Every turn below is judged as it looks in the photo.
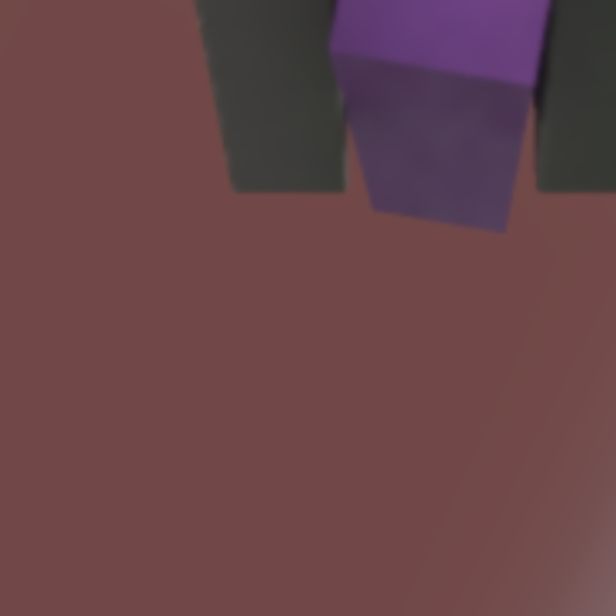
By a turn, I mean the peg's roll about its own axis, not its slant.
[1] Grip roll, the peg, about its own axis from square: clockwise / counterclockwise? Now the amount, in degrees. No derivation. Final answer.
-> clockwise, 10.1°
